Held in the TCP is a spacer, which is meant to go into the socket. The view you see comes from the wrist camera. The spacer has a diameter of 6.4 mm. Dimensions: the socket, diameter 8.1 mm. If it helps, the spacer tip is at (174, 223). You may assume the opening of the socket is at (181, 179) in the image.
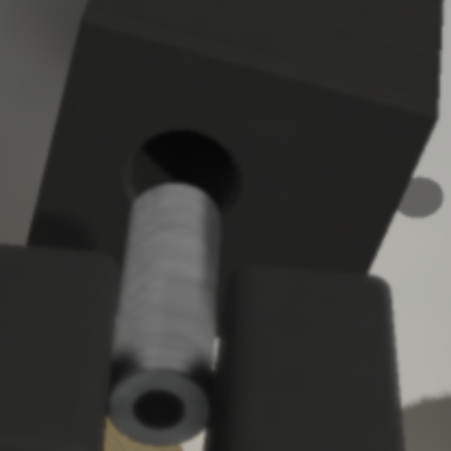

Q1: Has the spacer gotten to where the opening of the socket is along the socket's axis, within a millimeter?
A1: No
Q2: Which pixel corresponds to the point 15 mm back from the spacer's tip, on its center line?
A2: (163, 358)
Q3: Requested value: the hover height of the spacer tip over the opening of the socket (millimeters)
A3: 11.4 mm
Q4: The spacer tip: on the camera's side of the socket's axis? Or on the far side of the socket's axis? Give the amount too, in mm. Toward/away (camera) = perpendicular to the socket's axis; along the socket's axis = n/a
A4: Camera's side, 4.0 mm
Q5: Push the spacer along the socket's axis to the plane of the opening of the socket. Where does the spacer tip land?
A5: (195, 135)
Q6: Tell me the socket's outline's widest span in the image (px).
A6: 107 px
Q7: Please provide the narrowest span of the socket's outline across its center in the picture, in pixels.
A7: 90 px
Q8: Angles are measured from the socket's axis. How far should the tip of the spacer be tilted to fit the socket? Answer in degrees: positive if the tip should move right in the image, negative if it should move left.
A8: +5°
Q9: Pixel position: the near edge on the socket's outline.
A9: (192, 134)
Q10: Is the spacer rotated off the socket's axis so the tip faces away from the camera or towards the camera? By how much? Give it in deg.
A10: Away, 2 degrees
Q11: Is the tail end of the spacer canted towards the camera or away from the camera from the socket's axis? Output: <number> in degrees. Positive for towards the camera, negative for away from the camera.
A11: 2
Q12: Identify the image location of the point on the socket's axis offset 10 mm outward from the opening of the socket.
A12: (163, 256)
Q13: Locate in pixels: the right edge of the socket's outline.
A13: (233, 191)
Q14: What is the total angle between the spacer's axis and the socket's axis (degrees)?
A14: 5 degrees
